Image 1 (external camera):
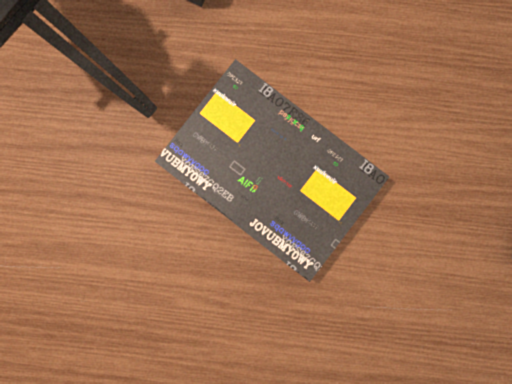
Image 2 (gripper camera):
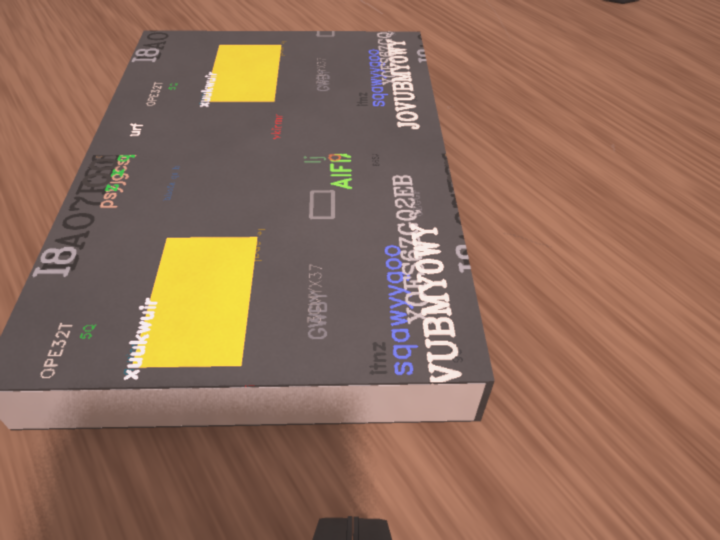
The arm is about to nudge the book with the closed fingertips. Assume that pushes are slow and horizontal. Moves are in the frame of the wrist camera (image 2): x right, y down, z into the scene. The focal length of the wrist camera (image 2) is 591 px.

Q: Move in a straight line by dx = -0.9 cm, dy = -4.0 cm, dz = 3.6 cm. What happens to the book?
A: It slides along with almost no turn.

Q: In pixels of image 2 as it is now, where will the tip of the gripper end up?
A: [321, 326]
